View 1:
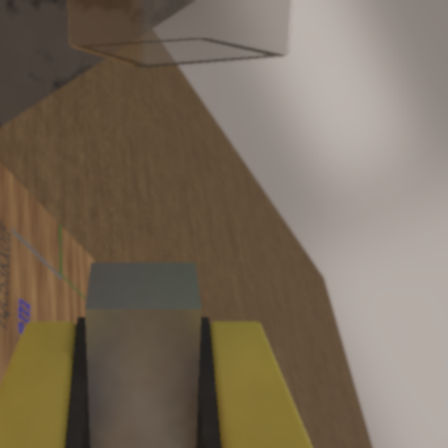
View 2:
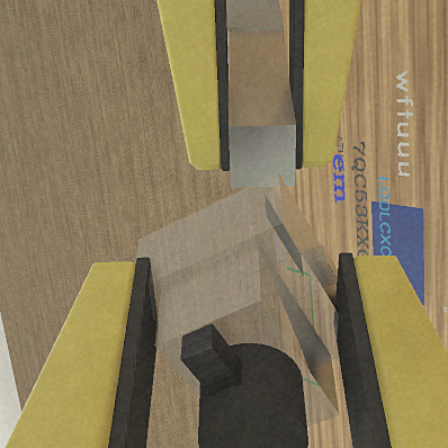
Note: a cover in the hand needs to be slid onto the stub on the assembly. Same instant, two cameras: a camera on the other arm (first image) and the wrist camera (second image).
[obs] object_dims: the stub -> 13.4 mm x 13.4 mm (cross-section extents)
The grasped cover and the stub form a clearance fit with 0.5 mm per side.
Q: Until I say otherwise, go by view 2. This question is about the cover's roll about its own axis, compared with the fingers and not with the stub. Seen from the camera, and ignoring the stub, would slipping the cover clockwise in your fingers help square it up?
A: Yes
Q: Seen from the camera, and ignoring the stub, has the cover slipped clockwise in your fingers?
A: No
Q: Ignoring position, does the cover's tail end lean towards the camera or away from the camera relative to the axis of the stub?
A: Away
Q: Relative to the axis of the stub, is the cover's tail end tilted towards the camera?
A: No
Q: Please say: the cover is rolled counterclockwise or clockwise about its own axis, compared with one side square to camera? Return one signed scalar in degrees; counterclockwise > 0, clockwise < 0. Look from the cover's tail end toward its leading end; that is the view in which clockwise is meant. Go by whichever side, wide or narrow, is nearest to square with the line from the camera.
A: +27
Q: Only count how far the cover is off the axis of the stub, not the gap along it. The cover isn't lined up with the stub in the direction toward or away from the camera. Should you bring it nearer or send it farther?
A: Nearer
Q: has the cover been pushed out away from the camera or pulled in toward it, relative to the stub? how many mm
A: pushed out away from the camera, 3.4 mm
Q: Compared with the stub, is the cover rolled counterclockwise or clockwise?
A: Counterclockwise
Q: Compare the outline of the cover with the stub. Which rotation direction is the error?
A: Counterclockwise
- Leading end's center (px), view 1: (175, 51)
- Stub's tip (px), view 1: (143, 284)
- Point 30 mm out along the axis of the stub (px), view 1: (143, 22)
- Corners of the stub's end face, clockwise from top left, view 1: (90, 262), (195, 262), (201, 308), (85, 308)
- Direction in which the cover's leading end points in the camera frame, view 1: [0.00, 0.88, 0.48]
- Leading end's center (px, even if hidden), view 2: (247, 241)
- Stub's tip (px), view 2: (262, 157)
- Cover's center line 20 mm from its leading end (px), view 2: (249, 313)
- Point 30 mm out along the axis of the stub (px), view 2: (268, 234)
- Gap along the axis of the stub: 26.5 mm
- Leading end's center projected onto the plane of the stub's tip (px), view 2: (245, 173)
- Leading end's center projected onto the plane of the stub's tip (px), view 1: (171, 272)
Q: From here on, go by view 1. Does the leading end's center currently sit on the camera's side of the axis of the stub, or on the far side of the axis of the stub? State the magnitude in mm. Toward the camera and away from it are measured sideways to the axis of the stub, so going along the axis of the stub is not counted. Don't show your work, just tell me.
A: 3.5 mm to the far side
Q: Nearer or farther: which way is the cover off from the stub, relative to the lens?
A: Farther
